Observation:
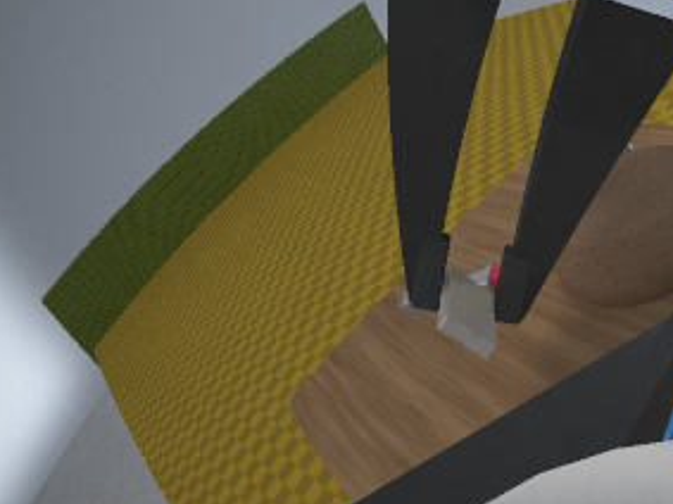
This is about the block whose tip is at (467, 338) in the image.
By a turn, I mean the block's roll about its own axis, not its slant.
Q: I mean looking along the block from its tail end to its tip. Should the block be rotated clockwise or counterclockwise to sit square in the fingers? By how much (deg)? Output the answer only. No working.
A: clockwise, 26°
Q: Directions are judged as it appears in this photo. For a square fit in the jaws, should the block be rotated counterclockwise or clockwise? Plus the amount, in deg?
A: counterclockwise, 26°
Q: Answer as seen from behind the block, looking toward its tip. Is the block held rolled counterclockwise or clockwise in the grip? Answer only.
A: counterclockwise
